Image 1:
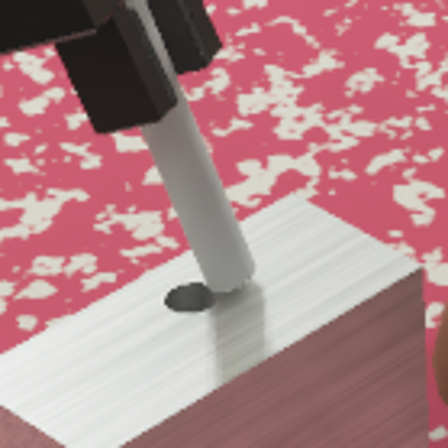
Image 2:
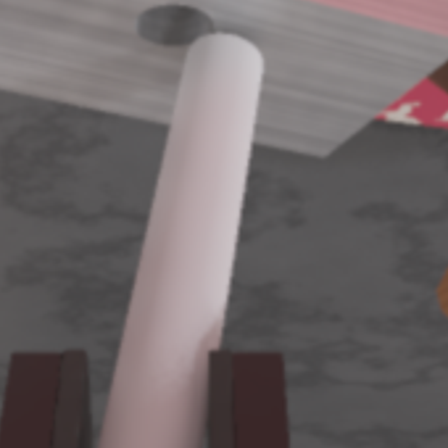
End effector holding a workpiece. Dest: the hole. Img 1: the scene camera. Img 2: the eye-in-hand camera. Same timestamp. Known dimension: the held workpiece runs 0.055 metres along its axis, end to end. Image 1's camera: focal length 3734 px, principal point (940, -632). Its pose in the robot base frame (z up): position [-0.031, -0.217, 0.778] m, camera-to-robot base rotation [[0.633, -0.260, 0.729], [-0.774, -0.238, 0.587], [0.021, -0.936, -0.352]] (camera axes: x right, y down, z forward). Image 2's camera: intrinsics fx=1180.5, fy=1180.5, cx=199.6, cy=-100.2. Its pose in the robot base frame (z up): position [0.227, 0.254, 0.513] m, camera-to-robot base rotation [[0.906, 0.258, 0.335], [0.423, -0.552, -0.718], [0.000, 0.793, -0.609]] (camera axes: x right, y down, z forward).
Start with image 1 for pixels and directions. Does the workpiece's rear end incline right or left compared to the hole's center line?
Left

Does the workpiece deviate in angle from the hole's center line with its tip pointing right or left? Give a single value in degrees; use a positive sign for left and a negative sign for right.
-16

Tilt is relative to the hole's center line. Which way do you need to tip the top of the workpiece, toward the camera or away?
away

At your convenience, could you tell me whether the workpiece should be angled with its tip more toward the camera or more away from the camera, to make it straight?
Toward

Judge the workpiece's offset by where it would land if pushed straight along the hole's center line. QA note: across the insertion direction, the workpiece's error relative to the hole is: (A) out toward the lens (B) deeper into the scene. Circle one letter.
B

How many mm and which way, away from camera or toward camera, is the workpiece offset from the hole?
3 mm away from the camera.

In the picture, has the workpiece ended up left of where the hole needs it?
No

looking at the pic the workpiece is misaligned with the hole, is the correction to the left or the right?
to the left
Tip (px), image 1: (232, 277)
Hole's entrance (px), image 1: (191, 298)
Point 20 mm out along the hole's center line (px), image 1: (184, 181)
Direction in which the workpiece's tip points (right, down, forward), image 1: [0.25, 0.87, 0.42]
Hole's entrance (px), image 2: (173, 25)
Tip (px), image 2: (225, 57)
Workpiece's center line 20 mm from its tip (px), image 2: (194, 220)
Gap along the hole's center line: 1 mm
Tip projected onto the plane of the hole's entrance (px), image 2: (225, 48)
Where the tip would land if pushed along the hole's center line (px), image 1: (232, 283)

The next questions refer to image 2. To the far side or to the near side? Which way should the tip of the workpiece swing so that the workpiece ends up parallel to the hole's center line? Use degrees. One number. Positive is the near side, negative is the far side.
14

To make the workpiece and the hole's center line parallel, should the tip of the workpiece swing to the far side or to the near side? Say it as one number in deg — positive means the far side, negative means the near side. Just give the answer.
-14
